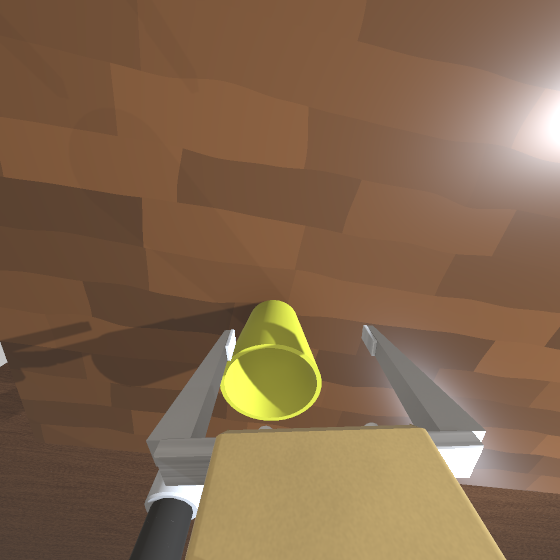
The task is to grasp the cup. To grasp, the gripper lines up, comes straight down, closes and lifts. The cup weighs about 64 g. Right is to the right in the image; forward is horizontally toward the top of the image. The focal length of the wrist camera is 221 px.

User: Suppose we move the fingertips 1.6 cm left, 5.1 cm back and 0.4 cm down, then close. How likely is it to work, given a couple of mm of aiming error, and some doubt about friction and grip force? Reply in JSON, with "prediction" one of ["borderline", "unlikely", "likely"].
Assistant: {"prediction": "borderline"}

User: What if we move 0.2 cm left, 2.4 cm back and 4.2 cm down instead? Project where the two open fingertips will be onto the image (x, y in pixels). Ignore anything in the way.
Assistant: [243, 329] and [339, 325]
